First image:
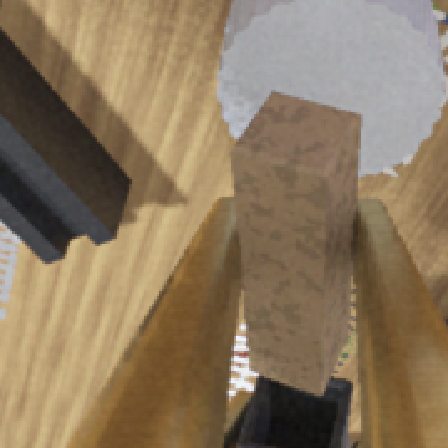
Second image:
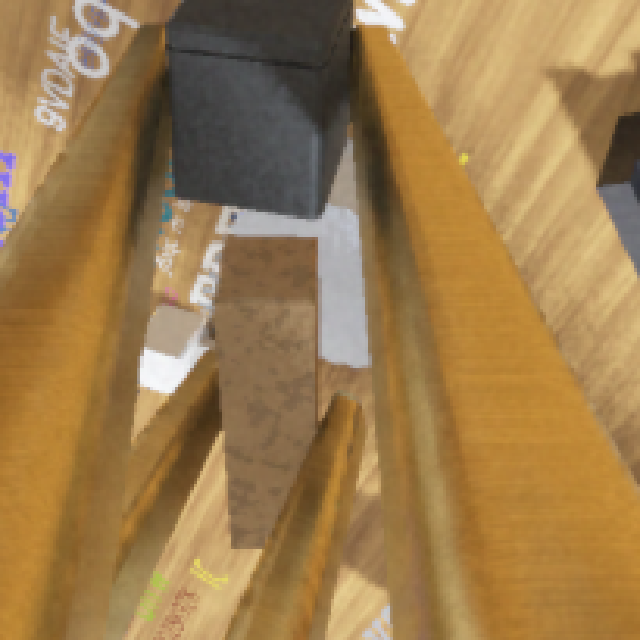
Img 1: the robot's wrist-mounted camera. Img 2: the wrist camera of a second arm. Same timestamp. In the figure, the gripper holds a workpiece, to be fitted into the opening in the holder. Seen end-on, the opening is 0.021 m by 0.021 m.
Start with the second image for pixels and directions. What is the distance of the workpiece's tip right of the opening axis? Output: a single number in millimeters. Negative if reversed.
0.7
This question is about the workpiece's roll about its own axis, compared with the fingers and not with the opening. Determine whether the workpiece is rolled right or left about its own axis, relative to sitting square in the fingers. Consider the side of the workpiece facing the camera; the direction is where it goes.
right
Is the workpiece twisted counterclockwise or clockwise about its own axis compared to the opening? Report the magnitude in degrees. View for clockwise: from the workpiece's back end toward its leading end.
clockwise, 10°
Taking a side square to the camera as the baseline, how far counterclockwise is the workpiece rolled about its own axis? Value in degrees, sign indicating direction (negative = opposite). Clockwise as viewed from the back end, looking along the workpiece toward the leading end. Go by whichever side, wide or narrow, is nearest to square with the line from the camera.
6
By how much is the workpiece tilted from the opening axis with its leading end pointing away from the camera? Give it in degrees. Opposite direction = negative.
-1
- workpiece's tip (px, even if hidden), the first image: (300,355)
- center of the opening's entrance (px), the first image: (297,412)
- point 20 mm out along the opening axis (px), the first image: (298,373)
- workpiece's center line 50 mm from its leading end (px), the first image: (298,221)
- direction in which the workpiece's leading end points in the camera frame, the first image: [-0.01, 0.69, 0.72]
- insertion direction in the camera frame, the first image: [-0.03, 0.67, 0.74]
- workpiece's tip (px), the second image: (267,265)
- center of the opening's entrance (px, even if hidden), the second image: (264,166)
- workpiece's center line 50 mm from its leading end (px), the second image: (274,438)
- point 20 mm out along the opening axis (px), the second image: (264,250)
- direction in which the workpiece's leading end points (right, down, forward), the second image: [-0.02, -0.86, -0.51]
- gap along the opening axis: 25.5 mm
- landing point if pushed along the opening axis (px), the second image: (267,159)
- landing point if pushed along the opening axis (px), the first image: (298,405)
